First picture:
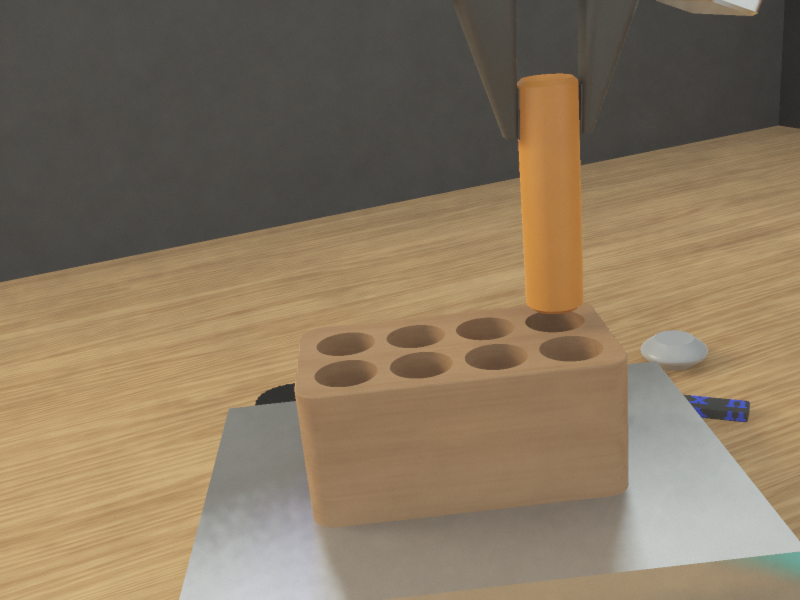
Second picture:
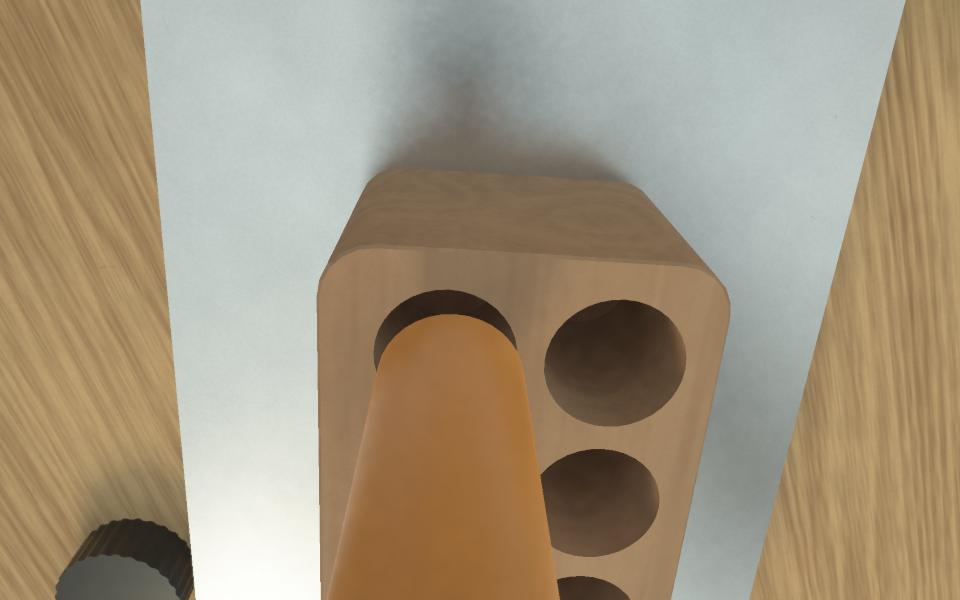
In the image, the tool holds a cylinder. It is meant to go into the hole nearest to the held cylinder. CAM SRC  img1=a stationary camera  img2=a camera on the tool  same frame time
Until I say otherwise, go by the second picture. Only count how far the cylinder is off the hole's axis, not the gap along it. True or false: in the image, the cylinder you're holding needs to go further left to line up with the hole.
True
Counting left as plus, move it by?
1.1 mm
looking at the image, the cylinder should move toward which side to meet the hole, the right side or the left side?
the left side
